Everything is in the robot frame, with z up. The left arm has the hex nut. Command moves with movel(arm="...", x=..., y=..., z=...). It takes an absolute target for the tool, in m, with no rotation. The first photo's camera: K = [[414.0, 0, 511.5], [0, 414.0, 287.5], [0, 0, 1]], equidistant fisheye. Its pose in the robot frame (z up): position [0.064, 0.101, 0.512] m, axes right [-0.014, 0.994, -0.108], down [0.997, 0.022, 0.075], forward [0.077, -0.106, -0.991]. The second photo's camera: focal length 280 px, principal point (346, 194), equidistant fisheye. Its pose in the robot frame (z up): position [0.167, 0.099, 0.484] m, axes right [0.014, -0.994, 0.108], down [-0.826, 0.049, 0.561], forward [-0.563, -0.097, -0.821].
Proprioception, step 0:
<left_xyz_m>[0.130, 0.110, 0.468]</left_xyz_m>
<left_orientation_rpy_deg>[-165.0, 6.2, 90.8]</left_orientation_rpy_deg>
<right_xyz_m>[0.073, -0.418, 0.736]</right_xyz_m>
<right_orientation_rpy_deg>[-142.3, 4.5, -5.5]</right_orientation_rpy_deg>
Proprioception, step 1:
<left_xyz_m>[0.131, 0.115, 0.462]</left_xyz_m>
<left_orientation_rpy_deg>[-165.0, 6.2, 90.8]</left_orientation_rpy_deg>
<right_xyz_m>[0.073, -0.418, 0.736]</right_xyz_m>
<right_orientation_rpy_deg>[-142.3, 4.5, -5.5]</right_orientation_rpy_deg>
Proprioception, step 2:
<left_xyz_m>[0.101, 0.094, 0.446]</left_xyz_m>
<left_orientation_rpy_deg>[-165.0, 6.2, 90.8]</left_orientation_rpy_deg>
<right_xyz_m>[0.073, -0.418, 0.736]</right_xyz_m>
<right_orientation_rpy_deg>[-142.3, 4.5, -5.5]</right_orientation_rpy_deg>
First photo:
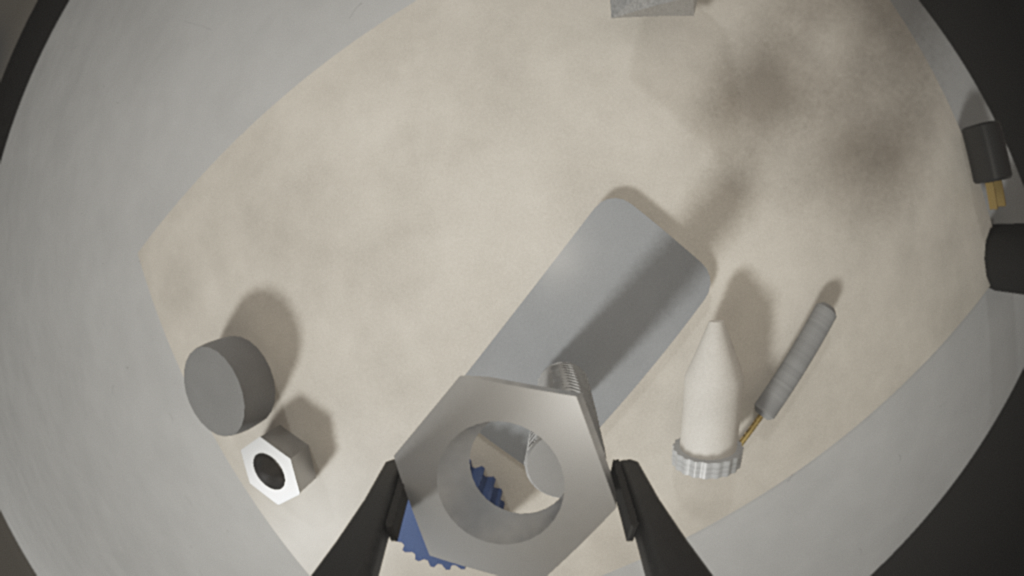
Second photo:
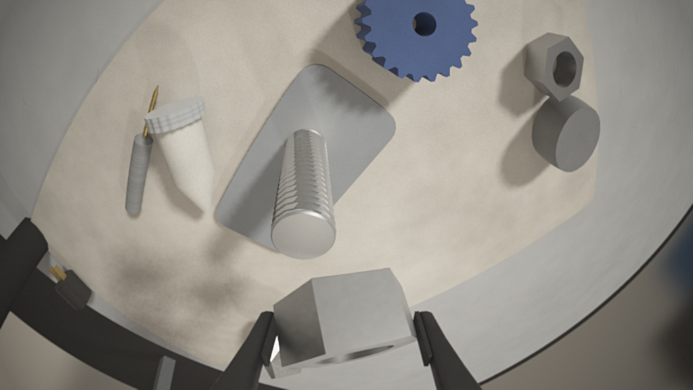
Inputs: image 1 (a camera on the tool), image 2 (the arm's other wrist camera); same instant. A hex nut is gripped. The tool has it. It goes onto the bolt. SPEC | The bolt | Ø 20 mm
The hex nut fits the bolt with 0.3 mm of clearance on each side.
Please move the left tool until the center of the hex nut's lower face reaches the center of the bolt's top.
movel(arm="left", x=0.109, y=0.104, z=0.431)

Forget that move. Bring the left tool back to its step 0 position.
movel(arm="left", x=0.130, y=0.110, z=0.468)
